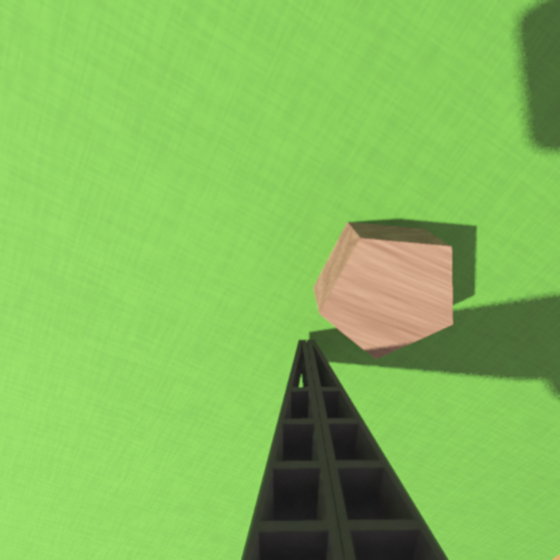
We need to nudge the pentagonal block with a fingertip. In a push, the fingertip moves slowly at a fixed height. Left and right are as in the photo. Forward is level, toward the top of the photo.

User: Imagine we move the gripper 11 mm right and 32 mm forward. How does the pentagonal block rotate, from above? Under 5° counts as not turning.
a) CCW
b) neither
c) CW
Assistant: c

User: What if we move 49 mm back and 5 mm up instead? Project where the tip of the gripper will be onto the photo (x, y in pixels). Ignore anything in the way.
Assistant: [303, 459]

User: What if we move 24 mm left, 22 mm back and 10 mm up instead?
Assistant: [239, 421]

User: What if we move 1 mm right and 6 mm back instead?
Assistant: [306, 368]
